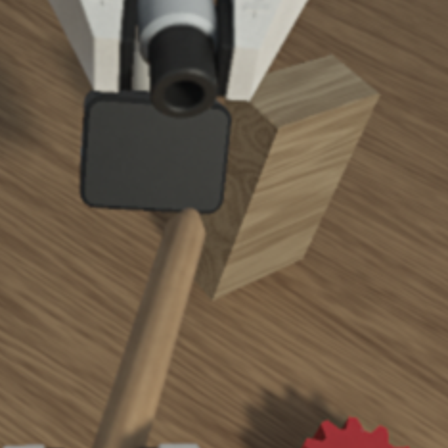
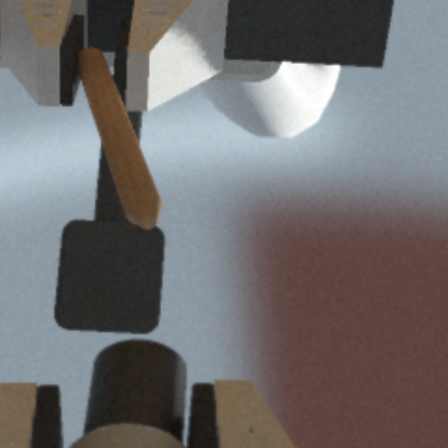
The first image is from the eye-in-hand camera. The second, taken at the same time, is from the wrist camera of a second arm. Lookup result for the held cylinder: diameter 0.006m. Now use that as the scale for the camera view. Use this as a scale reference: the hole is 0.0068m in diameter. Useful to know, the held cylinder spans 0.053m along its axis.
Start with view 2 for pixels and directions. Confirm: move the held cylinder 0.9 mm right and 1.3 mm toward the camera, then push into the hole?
No. Tilt the held cylinder's rear end 16.8° right and 7.0° toward the camera, pivoting on its leading end. Then make that move, and slide it straight in.
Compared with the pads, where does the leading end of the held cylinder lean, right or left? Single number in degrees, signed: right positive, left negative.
+15.8
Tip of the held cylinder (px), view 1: (190, 214)
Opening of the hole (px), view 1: (184, 95)
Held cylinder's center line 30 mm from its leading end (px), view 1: (139, 381)
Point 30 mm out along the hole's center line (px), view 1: (198, 239)
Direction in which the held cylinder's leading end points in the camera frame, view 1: [0.23, -0.67, 0.71]
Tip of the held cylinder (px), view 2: (148, 222)
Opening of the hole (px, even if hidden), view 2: (140, 366)
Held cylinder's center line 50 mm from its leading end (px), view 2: (92, 67)
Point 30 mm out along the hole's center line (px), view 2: (157, 200)
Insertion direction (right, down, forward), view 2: [-0.02, 0.60, -0.80]
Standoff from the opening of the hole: 26.3 mm
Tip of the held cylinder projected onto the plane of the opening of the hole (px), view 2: (132, 372)
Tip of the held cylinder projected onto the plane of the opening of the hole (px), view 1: (178, 90)
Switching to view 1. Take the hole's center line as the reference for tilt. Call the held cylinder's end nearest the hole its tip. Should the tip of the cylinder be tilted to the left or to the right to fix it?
The tip should be tilted to the left.
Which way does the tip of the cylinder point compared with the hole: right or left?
Right
